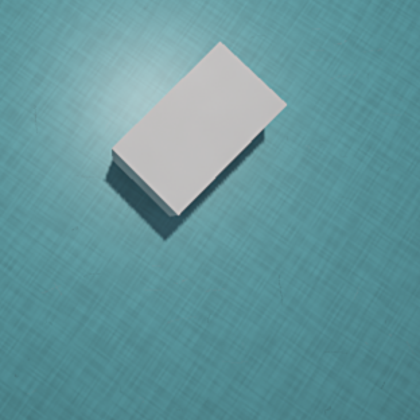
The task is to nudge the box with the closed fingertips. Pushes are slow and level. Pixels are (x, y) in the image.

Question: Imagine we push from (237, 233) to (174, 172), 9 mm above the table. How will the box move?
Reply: It slides, and turns clockwise by about 35° (seen from above).
